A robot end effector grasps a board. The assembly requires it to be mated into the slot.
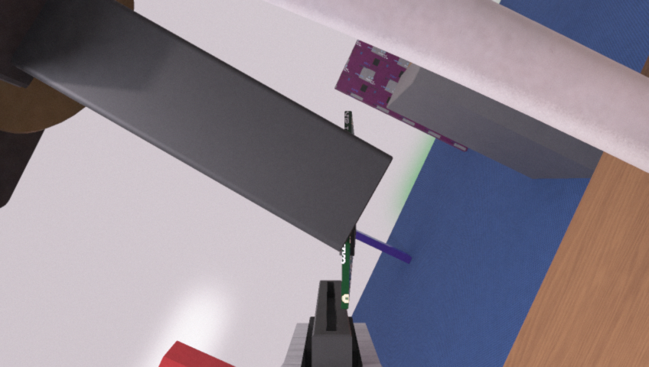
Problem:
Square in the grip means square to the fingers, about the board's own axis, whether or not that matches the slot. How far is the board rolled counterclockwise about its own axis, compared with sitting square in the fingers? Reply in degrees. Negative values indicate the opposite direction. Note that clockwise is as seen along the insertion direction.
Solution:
-4
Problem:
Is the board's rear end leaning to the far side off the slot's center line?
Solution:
No
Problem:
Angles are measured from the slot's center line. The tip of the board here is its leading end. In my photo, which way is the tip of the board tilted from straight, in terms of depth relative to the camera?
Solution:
Away from the camera
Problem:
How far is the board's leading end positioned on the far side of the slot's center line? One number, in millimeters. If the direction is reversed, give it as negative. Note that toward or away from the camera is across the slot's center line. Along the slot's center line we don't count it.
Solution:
-2.6
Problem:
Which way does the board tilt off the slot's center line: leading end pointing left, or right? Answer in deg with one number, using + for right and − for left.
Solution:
-1
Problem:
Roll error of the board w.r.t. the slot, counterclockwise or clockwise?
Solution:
Clockwise
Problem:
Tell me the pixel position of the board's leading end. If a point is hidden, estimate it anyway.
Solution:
(348, 277)
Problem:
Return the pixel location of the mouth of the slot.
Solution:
(331, 299)
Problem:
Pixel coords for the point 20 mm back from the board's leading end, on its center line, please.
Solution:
(349, 209)
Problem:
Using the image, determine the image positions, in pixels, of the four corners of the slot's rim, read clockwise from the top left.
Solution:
(327, 281), (334, 281), (337, 330), (325, 330)
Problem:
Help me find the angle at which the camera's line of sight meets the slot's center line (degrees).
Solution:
78°
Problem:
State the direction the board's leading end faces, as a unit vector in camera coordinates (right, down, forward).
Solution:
[-0.02, 1.00, 0.00]
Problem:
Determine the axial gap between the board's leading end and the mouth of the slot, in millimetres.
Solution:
7.0 mm
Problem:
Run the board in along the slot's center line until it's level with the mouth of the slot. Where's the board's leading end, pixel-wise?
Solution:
(348, 301)
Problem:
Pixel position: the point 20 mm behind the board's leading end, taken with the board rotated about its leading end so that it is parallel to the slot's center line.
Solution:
(348, 208)
